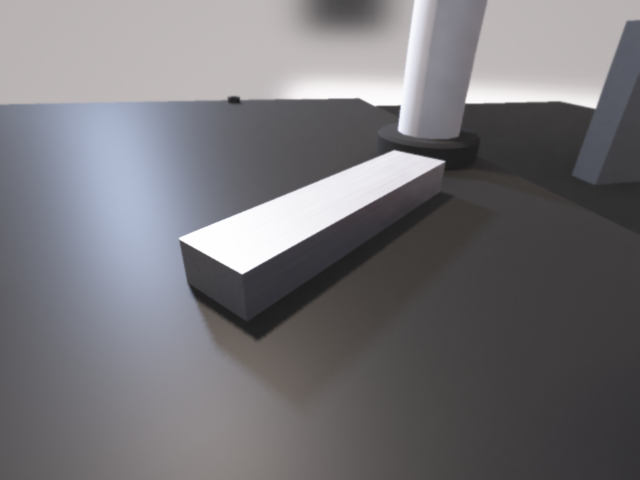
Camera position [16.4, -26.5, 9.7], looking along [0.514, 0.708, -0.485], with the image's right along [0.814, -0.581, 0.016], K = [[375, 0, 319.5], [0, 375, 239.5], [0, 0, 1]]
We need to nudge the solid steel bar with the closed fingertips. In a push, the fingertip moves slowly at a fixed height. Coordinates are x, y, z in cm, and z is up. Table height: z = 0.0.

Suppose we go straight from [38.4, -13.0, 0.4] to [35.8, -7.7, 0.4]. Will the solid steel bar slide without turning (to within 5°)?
No

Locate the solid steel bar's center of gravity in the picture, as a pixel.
[343, 209]
